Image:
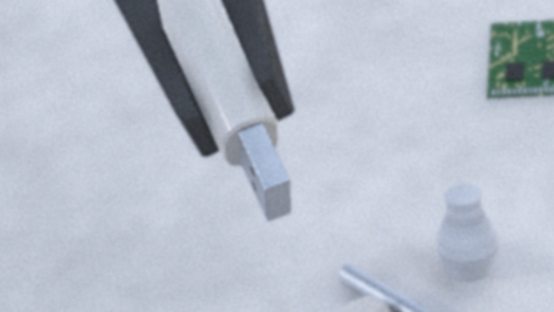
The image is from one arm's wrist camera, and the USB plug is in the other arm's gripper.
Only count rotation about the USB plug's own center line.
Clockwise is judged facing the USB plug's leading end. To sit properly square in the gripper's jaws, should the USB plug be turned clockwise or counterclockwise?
Counterclockwise
